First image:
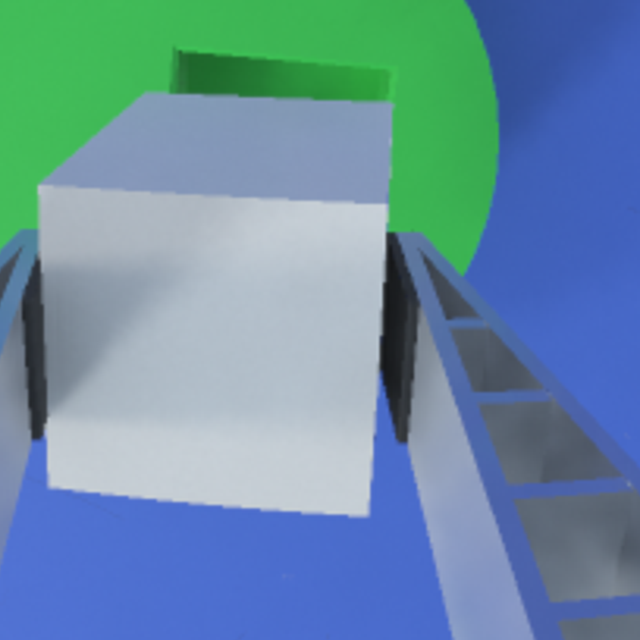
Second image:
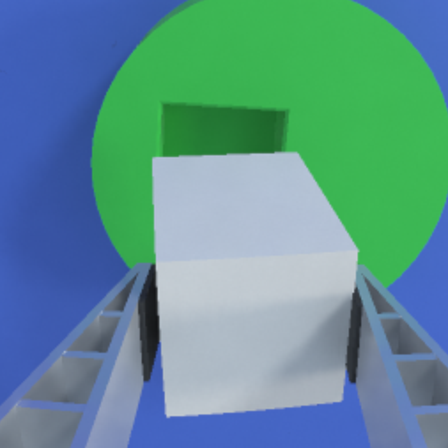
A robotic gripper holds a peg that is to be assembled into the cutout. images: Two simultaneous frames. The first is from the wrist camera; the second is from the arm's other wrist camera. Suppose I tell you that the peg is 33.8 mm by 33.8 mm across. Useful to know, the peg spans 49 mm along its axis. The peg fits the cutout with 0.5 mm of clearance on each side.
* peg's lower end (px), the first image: [265, 217]
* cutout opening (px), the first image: [275, 163]
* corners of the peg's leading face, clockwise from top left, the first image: [145, 92], [393, 102], [381, 337], [145, 322]
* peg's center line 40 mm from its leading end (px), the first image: [221, 324]
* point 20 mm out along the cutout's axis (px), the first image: [271, 203]
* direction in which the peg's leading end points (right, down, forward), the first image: [0.15, -0.13, 0.98]
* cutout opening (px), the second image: [219, 167]
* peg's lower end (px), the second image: [225, 220]
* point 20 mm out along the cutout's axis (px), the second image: [221, 191]
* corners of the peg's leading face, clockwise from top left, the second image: [152, 157], [297, 152], [291, 276], [158, 284]
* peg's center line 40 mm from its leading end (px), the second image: [249, 311]
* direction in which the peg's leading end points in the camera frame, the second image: [-0.15, -0.34, 0.93]
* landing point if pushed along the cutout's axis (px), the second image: [221, 176]
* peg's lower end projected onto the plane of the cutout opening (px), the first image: [272, 148]
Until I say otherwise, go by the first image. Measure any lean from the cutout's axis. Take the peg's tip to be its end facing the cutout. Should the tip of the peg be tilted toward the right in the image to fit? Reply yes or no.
no
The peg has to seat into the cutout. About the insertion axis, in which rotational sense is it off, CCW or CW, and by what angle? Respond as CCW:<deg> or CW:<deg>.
CCW:4
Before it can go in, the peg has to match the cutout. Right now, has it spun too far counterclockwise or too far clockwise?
counterclockwise
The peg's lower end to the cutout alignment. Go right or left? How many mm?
right, 0.7 mm
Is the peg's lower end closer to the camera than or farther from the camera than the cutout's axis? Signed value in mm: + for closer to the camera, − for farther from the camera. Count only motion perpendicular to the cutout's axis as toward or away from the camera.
+2.6
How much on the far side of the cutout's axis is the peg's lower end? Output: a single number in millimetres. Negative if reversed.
-2.6
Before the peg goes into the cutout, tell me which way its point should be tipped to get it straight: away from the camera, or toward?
Toward
